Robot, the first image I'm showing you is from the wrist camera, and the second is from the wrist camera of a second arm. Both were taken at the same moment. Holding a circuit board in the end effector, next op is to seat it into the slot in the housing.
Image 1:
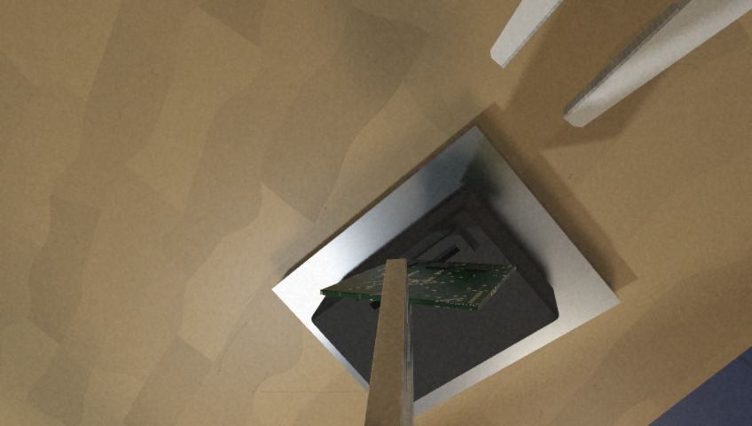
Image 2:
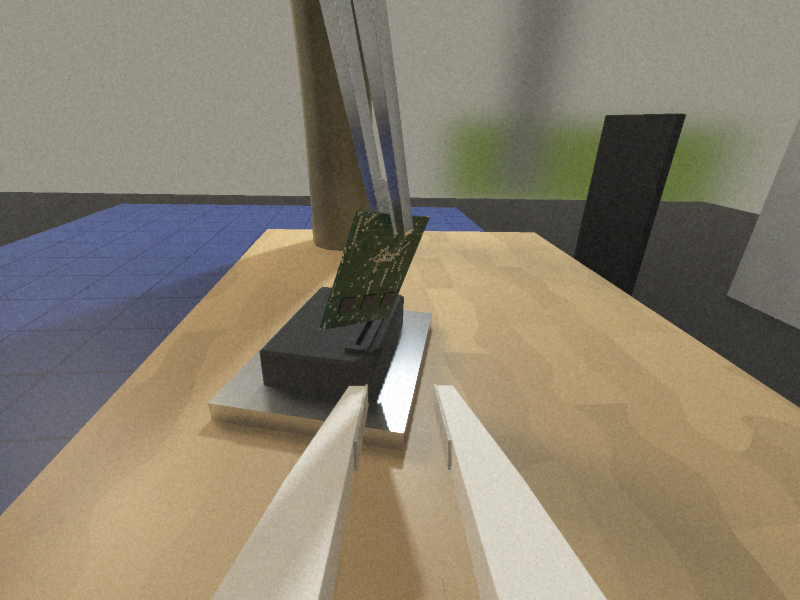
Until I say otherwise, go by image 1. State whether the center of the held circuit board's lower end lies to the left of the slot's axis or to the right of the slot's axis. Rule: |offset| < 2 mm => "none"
Right

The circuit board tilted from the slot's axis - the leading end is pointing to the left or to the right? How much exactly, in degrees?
Right, 14°

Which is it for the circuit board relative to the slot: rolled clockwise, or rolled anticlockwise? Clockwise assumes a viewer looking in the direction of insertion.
Clockwise

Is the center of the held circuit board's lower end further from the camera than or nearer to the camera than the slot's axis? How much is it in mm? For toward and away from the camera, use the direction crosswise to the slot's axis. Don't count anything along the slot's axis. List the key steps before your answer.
Image 1: leading end at (453, 263), slot at (412, 278)
Image 2: leading end at (356, 322), slot at (369, 324)
Let g be the gap along the axis, d the offset away from image 1's camera, and s the offset to the right in image 1
s ≈ 14.6 mm
In image 1 it looks -10.7 mm out along the axis: 0.47 g + 0.88 d - 0.06 s = -10.7
In image 2 it looks 0.9 mm out along the axis: 0.88 g + 0.43 d - 0.18 s = 0.9
Solving: g = 12.8 mm, d = -18.0 mm
Final answer: Nearer, 18.0 mm

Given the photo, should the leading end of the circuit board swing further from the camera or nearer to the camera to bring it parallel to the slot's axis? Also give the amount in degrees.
Nearer, 12°
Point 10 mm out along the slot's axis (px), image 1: (409, 289)
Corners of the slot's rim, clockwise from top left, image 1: (369, 304), (454, 243), (460, 250), (374, 310)
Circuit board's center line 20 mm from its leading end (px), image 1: (439, 272)
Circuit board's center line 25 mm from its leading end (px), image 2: (370, 283)
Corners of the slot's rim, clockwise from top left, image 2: (375, 307), (381, 307), (361, 345), (354, 344)
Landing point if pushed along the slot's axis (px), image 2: (356, 343)
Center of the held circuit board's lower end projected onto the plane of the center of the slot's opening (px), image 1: (456, 250)

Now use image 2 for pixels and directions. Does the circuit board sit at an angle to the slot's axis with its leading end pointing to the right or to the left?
Left
